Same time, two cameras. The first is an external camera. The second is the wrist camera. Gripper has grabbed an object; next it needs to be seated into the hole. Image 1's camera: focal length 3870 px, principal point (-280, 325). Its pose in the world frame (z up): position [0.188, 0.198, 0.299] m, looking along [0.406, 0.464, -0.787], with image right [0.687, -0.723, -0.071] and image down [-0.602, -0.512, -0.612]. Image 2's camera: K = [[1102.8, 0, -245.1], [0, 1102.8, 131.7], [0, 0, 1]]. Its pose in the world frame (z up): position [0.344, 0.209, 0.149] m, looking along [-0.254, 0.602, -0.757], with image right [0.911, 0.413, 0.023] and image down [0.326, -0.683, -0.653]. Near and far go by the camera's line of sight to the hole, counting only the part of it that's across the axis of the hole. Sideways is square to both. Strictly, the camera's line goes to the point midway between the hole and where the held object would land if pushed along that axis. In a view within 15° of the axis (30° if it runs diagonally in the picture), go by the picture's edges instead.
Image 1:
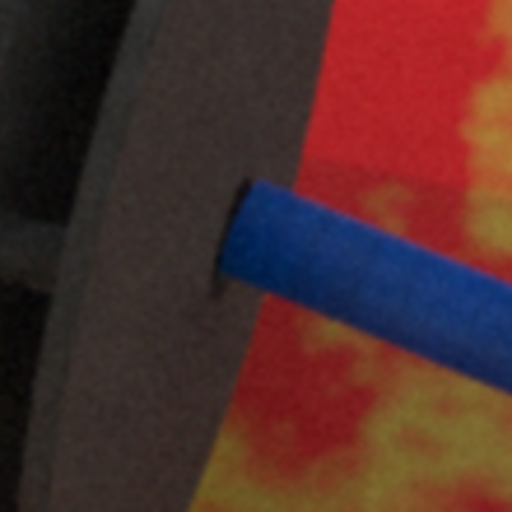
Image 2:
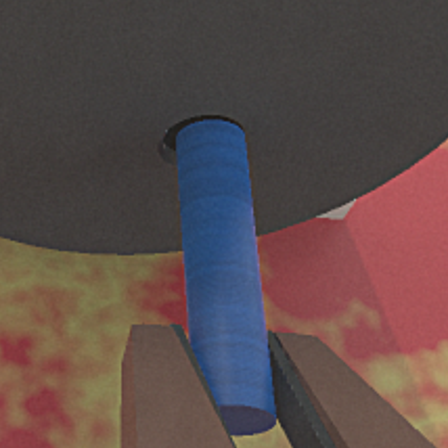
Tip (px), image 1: (242, 226)
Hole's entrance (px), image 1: (231, 240)
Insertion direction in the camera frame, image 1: [-0.92, -0.26, 0.29]
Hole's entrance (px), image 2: (200, 142)
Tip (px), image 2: (209, 139)
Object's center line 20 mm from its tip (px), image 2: (220, 263)
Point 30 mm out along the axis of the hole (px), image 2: (251, 327)
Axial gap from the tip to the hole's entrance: 0.8 mm
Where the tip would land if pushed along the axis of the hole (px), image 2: (208, 135)
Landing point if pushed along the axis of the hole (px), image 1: (233, 224)

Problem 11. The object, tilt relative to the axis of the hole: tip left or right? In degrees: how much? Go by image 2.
8° right

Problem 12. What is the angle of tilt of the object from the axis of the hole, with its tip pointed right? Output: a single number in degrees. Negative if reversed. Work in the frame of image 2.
8

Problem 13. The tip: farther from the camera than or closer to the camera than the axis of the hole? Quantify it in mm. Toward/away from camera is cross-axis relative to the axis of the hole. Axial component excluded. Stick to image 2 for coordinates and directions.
1.1 mm closer

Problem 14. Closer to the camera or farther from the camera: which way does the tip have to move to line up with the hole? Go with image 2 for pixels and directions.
Farther

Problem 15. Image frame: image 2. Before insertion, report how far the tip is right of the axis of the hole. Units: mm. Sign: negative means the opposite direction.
1.2

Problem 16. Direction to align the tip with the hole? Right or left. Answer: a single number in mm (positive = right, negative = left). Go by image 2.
-1.2

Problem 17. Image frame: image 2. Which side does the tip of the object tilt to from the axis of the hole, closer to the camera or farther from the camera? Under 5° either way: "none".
none

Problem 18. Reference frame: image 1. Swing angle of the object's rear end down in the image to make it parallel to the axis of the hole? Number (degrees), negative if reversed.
-8

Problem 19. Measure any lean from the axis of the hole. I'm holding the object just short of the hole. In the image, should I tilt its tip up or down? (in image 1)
Down
